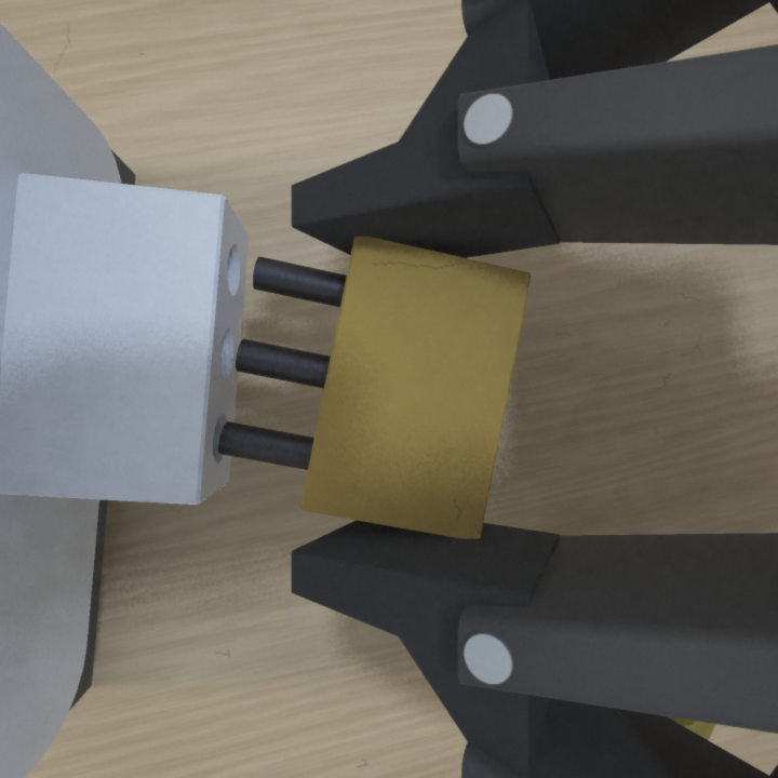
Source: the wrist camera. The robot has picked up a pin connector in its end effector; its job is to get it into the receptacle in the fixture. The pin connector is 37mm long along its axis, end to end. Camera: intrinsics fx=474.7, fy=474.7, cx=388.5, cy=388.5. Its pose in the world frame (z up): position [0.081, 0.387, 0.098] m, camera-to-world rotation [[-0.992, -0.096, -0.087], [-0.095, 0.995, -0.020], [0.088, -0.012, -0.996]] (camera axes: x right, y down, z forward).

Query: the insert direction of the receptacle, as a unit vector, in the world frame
[1.00, 0.02, 0.00]
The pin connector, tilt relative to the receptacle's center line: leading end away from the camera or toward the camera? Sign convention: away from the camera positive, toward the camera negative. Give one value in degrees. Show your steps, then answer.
If it were straight, the pin connector would be seen about 77° from end-on
It's seen about 77° from end-on
Its rear end leans 77 - 77 = 0°
Final answer: 0
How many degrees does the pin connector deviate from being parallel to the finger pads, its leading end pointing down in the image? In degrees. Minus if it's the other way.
-11
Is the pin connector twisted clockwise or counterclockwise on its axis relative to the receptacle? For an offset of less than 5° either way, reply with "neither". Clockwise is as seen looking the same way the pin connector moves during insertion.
neither
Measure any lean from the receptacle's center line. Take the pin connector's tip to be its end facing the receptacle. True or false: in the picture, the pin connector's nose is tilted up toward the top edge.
True
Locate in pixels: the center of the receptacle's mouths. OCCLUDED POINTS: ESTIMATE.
(227, 353)
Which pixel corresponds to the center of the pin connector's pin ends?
(240, 355)
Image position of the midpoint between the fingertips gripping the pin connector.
(342, 388)
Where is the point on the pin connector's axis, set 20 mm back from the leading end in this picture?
(377, 382)
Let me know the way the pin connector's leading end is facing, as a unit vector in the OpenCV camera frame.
[-0.98, -0.19, -0.08]
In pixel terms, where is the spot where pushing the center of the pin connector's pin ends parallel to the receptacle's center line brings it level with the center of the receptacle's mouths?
(227, 353)
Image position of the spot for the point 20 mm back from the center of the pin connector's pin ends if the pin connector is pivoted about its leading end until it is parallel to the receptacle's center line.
(380, 366)
